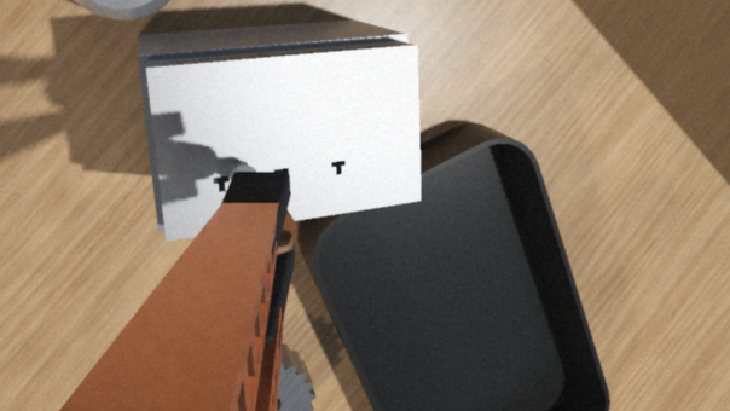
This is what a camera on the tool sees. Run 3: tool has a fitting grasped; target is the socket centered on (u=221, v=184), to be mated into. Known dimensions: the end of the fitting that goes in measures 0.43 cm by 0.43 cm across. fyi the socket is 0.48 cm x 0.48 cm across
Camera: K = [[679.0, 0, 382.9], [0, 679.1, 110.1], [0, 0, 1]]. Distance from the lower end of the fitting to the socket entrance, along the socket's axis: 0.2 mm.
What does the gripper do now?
Shift the fitting 6.8 mm left and 2.3 mm farther from the camera. Then slide it straight in.

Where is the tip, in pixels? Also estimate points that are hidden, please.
(240, 168)

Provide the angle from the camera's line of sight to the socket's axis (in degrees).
19

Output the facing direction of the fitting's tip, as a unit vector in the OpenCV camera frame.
[-0.34, -0.19, 0.92]

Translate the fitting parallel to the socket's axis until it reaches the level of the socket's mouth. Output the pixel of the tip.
(240, 168)
